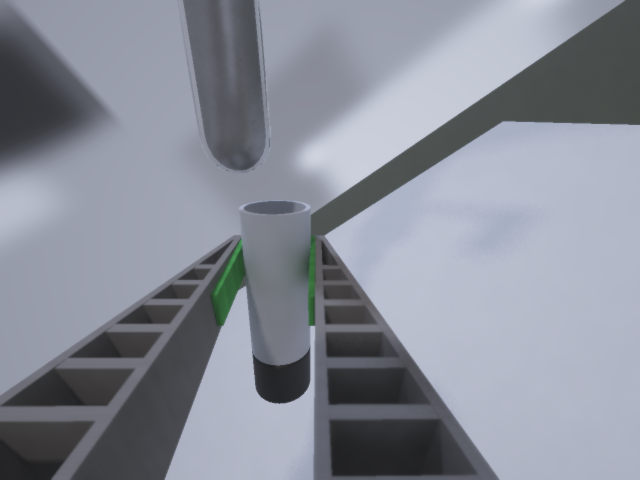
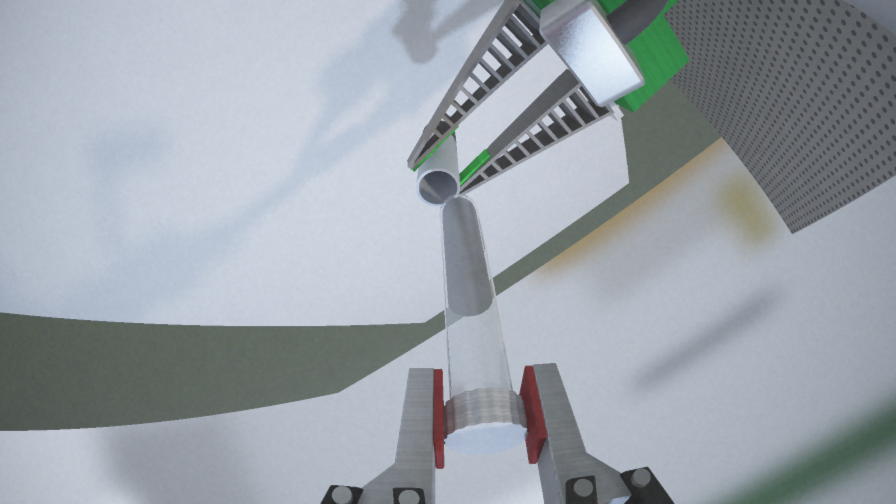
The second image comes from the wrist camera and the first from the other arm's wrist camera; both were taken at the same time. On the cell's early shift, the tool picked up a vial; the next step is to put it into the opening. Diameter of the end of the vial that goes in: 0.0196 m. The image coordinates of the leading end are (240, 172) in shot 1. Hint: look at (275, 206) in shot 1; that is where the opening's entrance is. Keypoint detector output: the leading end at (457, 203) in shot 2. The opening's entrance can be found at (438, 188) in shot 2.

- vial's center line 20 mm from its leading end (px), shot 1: (231, 97)
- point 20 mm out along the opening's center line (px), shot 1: (272, 142)
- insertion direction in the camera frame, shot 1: [-0.01, 0.94, 0.34]
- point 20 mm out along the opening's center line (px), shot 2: (437, 208)
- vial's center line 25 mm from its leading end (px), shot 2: (461, 233)
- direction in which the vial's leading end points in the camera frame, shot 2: [-0.05, -0.64, 0.77]
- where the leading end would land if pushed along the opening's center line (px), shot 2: (457, 192)
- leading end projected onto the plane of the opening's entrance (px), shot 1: (243, 210)
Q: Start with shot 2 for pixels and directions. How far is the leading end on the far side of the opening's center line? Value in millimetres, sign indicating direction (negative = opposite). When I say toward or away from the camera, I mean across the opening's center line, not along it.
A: 3
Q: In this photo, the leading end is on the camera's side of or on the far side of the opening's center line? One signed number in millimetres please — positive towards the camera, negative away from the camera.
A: -3
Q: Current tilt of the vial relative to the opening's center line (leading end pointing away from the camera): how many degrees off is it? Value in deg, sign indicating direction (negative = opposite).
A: -1
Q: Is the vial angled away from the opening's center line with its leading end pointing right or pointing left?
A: left
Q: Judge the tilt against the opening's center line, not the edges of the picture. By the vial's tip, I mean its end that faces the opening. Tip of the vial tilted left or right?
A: Left
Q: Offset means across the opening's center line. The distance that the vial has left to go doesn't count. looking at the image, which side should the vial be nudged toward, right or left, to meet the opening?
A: left
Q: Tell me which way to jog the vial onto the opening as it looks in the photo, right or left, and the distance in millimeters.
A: Left, 10 millimeters
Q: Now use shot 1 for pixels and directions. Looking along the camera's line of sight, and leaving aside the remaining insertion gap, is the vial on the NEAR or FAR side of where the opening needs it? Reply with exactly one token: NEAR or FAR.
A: NEAR
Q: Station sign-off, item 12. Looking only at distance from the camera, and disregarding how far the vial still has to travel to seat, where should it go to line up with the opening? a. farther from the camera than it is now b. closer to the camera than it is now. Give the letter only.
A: a
